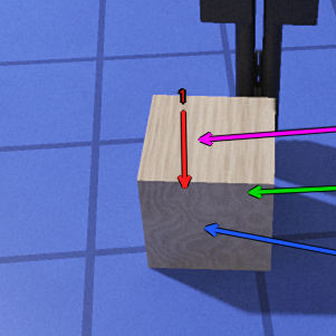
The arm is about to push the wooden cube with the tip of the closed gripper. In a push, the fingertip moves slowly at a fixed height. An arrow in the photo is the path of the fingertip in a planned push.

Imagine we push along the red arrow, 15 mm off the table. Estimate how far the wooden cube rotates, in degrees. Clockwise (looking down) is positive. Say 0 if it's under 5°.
-18
